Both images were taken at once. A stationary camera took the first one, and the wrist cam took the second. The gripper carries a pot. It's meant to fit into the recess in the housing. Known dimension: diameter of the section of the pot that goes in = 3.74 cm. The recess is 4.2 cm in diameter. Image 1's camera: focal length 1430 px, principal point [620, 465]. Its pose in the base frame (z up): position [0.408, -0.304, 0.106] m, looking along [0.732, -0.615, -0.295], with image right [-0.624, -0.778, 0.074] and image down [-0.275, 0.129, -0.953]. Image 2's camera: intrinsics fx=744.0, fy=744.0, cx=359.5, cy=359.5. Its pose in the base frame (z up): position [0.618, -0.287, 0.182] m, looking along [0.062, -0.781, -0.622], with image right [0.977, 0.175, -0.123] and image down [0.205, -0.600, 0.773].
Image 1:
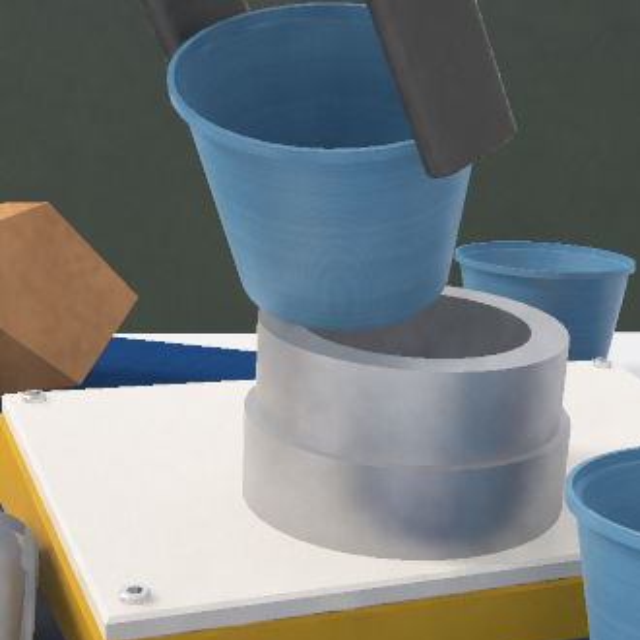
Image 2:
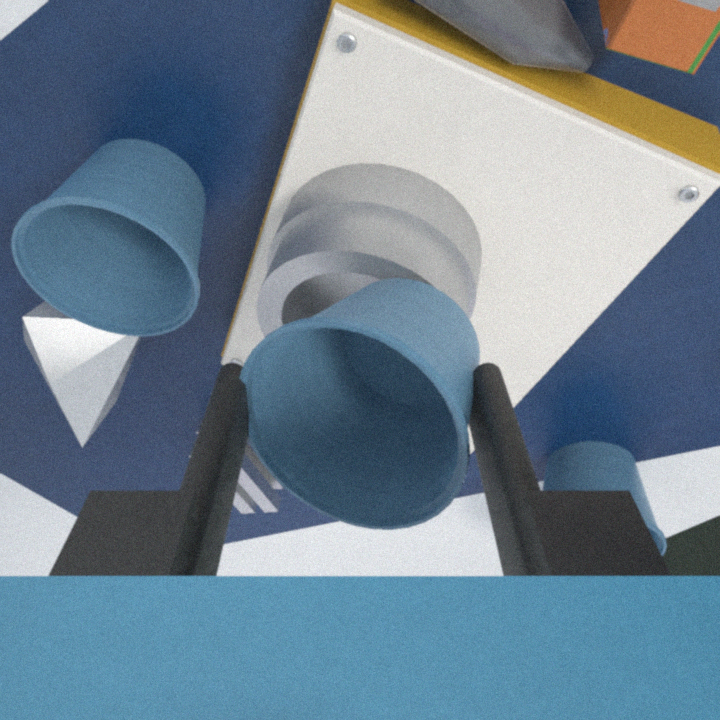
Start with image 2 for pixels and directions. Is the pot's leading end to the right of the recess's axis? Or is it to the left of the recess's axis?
Right
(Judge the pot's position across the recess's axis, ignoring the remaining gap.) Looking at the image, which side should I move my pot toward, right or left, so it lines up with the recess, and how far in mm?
Left, 13.9 mm
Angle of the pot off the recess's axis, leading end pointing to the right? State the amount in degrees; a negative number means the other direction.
14
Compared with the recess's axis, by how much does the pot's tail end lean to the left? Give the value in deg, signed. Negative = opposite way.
14
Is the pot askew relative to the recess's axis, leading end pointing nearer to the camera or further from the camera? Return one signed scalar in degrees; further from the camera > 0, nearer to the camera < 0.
15
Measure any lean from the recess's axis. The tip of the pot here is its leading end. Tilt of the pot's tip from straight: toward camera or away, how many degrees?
Away, 15°
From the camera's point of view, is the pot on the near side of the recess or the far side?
The near side.
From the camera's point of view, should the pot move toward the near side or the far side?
Toward the far side.
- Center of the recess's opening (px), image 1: [416, 322]
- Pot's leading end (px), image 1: [345, 270]
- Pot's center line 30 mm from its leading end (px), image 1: [337, 121]
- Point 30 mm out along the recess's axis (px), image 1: [427, 156]
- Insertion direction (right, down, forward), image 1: [-0.12, 0.92, 0.36]
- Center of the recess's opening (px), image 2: [357, 331]
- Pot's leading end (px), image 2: [408, 345]
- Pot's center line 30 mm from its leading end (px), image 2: [362, 409]
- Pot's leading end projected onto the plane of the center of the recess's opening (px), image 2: [412, 327]
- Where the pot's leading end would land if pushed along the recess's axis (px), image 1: [344, 304]
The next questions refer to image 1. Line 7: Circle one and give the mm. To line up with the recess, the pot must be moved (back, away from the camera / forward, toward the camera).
Forward, toward the camera, 8.0 mm
